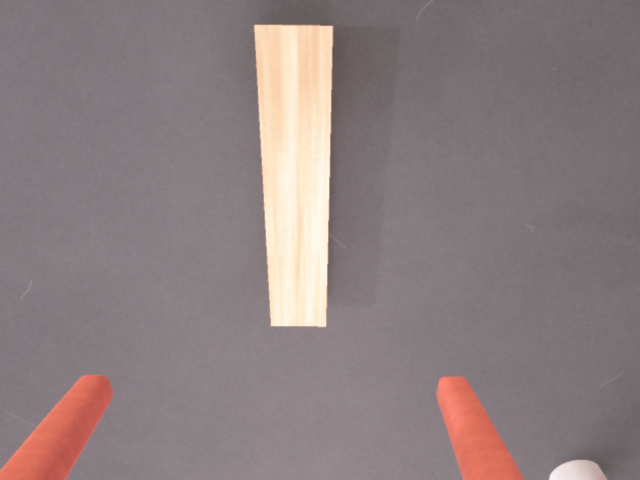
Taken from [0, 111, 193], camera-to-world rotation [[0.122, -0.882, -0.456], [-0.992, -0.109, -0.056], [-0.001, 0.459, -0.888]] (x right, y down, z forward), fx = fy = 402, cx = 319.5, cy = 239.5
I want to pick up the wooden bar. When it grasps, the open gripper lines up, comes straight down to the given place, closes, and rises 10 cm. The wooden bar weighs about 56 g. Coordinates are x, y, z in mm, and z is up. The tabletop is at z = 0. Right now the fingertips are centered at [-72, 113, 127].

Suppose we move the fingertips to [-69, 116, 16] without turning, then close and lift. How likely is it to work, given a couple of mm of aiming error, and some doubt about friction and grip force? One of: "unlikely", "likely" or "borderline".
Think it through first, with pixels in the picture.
Open fingertips: [212, 195] and [371, 195]
Their height above the table: 16 mm
Way in: clear.
The fingers overlap it by 6 mm from their tips.
Width at the pads: 28 mm
Once gripped, the pads press on it head-on.
Weight: about 56 g
Center of mass: [297, 193], 1 mm horizontally from the middle of where it's gripped
The pads can hold that.
Answer: likely
